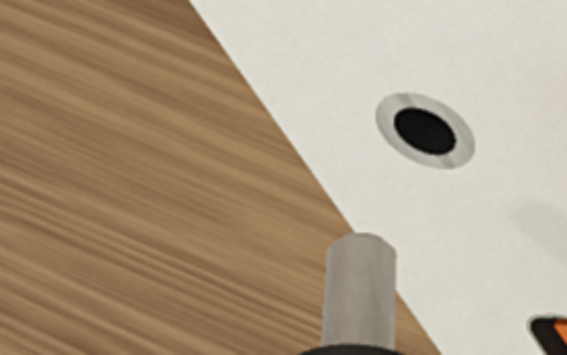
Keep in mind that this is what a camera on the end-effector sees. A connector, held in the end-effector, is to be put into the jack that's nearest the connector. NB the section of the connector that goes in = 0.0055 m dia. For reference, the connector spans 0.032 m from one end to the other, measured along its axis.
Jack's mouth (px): (424, 131)
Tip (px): (362, 244)
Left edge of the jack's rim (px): (394, 115)
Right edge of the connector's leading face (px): (386, 248)
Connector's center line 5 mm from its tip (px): (359, 304)
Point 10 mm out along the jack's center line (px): (380, 223)
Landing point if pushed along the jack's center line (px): (420, 125)
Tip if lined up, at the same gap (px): (367, 251)
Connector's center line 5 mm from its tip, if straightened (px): (337, 296)
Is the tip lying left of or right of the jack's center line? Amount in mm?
0.5 mm left
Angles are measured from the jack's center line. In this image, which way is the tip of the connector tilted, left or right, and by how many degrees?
Left, 21 degrees
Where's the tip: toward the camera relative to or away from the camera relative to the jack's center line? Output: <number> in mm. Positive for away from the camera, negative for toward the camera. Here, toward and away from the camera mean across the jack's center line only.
-0.5
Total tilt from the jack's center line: 21 degrees
